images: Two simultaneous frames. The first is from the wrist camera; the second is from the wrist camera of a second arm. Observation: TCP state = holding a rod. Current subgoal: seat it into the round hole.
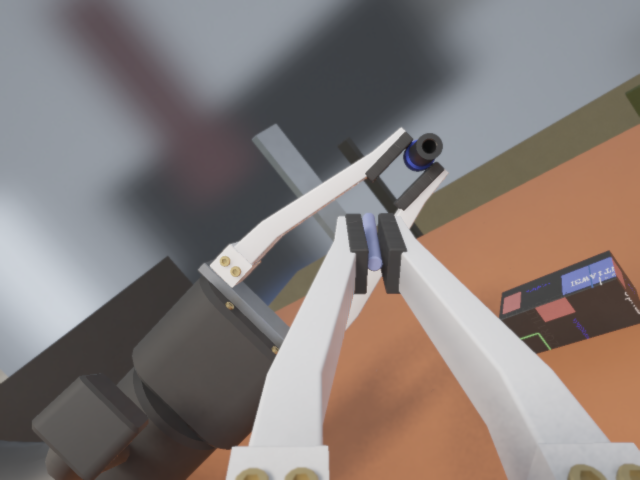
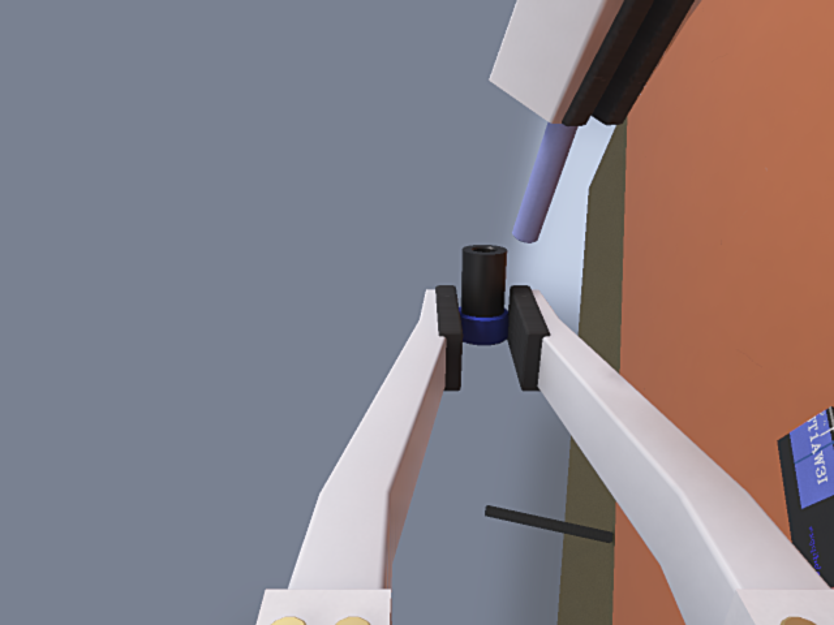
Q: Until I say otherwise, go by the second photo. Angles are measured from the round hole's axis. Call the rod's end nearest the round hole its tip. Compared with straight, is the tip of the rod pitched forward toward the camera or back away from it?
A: The tip is pitched back away from the camera.
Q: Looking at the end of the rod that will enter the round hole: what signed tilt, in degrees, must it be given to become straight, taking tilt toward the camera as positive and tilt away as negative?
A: 16°
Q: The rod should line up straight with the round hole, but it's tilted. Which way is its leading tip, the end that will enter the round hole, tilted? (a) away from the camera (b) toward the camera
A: a
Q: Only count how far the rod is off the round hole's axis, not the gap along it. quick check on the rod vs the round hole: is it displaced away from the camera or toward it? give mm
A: toward the camera, 47.0 mm
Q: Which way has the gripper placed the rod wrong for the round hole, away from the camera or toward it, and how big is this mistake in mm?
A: Toward the camera, 47.0 mm.
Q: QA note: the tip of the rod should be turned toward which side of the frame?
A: Right
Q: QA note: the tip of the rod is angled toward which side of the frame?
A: Left
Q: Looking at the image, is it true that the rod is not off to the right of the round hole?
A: No
